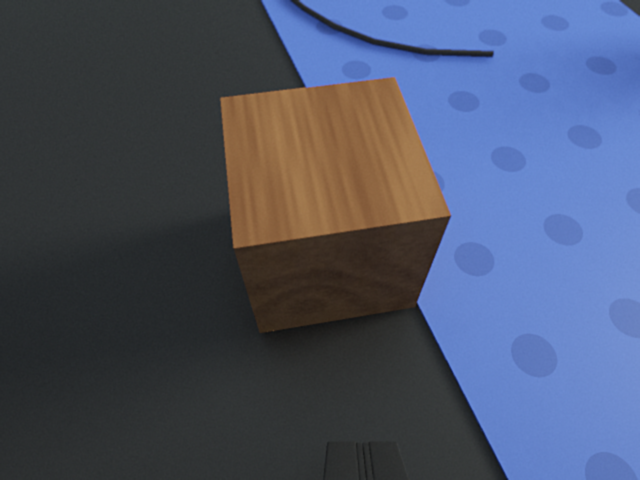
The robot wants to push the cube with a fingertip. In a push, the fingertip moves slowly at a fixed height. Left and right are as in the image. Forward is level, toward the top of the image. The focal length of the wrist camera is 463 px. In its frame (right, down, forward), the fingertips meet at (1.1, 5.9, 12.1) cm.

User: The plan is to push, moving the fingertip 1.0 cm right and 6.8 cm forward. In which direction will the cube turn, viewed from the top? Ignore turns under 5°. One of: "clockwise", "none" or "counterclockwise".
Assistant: counterclockwise

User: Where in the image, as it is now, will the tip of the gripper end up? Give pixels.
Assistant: (382, 243)

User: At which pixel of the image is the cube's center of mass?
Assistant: (324, 209)

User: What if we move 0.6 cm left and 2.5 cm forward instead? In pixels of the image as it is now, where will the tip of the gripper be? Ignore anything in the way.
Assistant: (336, 370)

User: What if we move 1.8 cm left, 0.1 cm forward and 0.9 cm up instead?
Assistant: (291, 455)

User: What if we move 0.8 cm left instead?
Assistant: (329, 464)

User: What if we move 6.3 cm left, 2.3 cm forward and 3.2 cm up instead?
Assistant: (94, 334)

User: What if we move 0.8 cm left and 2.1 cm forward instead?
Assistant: (329, 384)

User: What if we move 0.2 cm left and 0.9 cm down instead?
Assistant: (352, 468)
